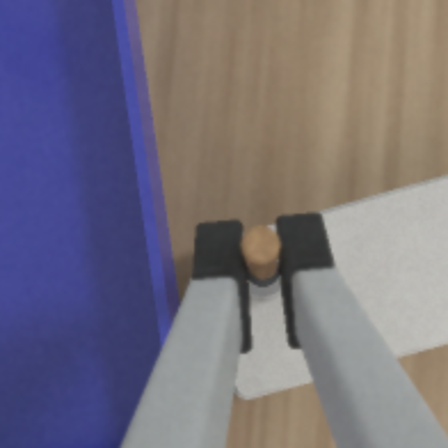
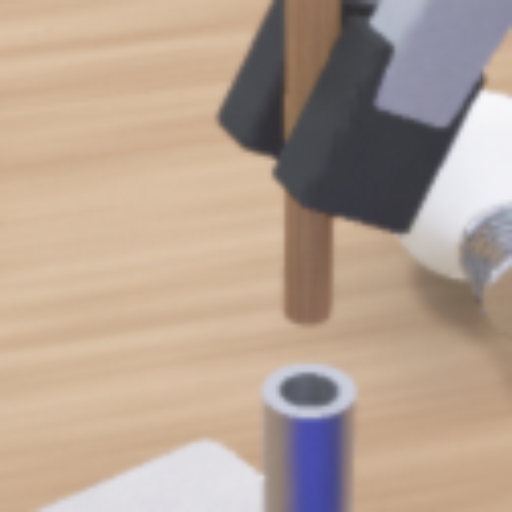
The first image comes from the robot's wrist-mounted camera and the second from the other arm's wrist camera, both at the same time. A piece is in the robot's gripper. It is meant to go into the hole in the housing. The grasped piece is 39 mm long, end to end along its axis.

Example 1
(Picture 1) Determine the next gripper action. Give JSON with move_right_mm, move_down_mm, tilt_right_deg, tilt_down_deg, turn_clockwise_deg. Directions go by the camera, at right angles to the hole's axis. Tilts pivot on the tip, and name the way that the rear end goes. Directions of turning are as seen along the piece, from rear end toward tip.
{"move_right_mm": -0.1, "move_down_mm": 0.3, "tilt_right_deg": 0, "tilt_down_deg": 0, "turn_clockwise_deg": 0}
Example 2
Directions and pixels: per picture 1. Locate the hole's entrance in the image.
(262, 269)
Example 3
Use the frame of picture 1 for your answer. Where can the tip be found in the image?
(263, 264)
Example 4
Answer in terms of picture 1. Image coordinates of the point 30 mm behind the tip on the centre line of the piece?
(261, 250)
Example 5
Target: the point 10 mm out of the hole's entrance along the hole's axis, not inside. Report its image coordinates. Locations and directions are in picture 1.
(262, 265)
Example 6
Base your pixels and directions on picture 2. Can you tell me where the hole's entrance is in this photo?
(309, 390)
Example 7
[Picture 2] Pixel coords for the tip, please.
(307, 315)
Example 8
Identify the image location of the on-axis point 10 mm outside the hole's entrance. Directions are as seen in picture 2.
(310, 304)
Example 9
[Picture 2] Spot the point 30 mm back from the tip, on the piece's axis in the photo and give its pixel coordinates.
(312, 36)
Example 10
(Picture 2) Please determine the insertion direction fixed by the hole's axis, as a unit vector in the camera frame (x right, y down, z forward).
[0.00, 0.85, 0.52]
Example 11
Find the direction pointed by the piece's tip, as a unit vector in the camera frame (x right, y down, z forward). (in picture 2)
[0.00, 0.85, 0.52]
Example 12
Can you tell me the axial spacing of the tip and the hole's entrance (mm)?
8.7 mm
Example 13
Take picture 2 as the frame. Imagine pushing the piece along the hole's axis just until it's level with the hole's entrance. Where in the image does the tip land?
(306, 390)
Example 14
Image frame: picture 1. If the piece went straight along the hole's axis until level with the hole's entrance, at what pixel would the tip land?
(263, 267)
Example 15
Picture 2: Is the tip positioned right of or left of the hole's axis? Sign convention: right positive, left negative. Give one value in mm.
-0.3
